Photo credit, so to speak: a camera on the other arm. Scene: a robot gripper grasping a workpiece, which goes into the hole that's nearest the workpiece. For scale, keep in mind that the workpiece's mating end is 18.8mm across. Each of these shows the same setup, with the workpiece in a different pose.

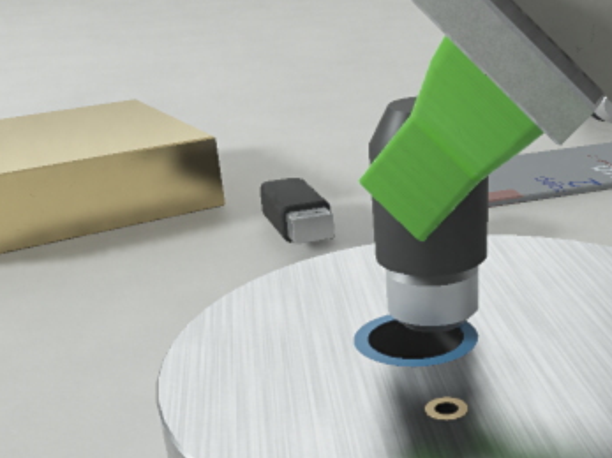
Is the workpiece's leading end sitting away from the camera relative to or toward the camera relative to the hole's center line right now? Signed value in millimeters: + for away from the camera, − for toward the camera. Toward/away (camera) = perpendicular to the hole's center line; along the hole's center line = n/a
7.1

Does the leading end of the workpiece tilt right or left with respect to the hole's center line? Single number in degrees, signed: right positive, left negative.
0
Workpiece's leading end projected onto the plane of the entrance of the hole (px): (433, 321)

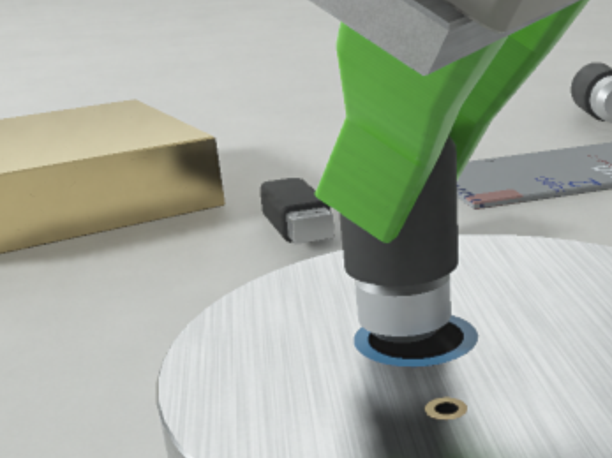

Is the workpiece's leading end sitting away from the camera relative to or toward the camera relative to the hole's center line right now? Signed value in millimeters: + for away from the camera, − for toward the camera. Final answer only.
2.9

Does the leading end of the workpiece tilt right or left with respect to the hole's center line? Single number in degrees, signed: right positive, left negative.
1
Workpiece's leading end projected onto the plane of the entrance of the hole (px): (405, 331)
